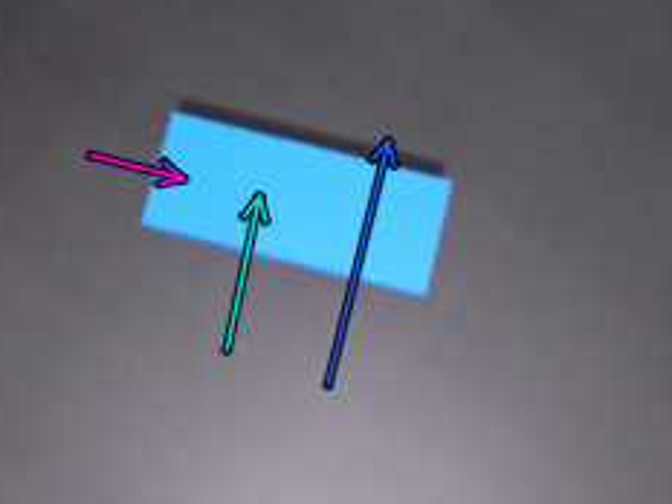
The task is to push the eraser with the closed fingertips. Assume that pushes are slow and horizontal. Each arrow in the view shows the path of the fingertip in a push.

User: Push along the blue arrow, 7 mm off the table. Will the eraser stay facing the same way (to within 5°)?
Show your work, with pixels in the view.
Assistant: The push goes from (327, 385) to (388, 140).
In the view, it goes mostly up.
The center of mass is at (298, 205).
The push's line passes right of the center of mass.
Pushing up, right of the center of mass, turns it counterclockwise.
Answer: No
